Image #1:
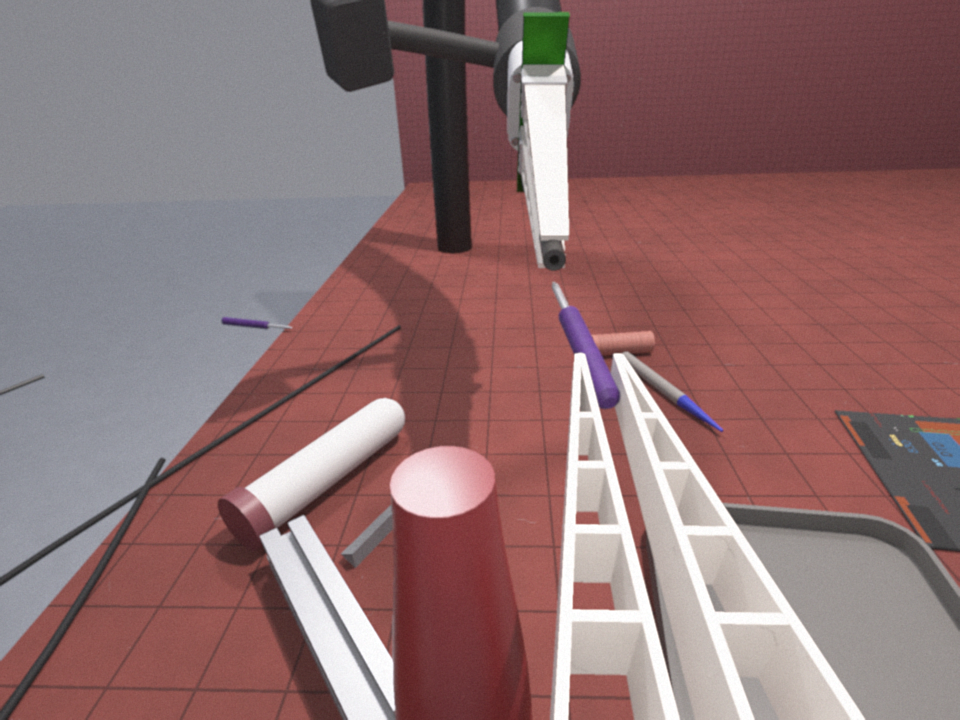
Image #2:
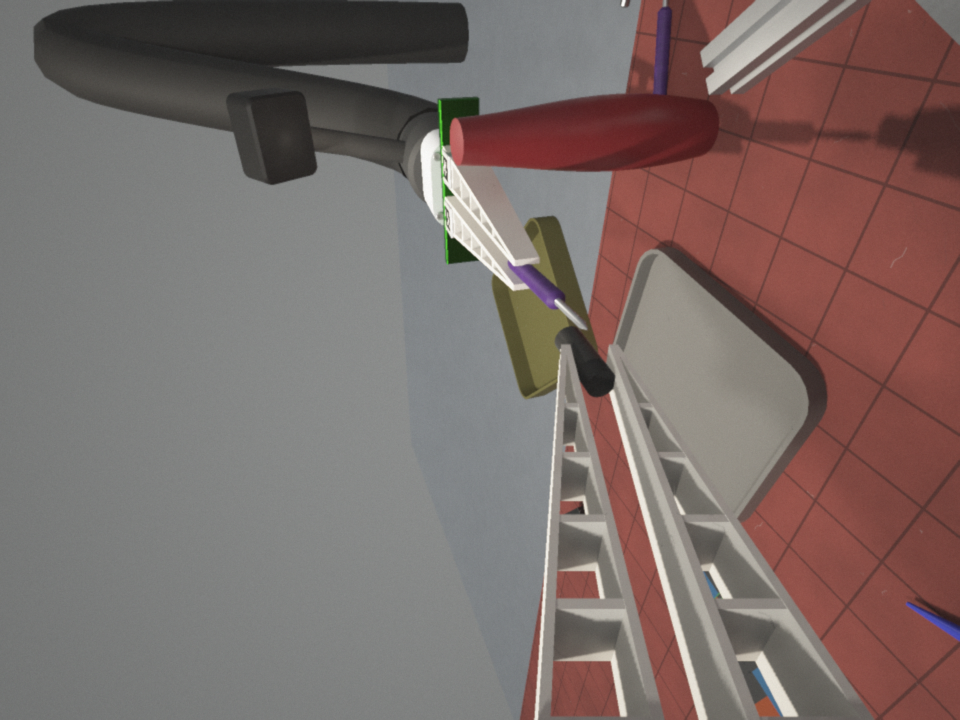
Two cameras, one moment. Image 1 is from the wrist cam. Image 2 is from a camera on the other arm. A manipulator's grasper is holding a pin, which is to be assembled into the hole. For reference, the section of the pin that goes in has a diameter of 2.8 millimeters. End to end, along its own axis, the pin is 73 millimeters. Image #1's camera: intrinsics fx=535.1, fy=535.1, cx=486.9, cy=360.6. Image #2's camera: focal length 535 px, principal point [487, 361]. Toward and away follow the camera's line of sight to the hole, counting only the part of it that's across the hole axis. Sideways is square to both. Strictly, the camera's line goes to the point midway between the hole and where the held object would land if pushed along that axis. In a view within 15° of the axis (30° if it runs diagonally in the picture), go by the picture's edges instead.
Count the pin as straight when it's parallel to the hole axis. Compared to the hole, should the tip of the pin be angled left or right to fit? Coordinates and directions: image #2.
Left.
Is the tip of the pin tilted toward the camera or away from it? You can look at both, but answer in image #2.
toward
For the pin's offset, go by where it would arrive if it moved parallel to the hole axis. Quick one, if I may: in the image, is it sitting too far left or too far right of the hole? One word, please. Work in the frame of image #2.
right
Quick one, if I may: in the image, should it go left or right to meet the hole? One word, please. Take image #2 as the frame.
left
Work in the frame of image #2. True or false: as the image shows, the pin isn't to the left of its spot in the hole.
True
